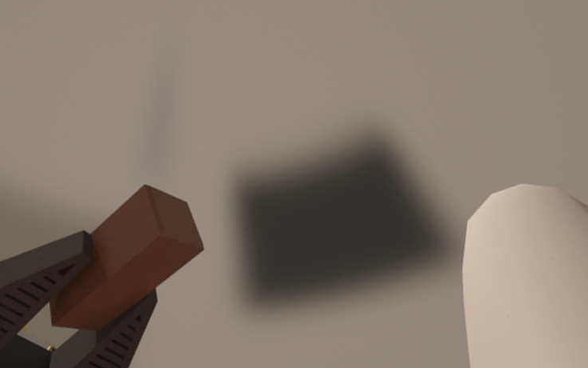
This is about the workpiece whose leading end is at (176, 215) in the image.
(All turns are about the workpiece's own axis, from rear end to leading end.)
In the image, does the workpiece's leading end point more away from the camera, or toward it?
Toward
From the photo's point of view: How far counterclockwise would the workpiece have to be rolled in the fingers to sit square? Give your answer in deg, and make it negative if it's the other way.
-20.3
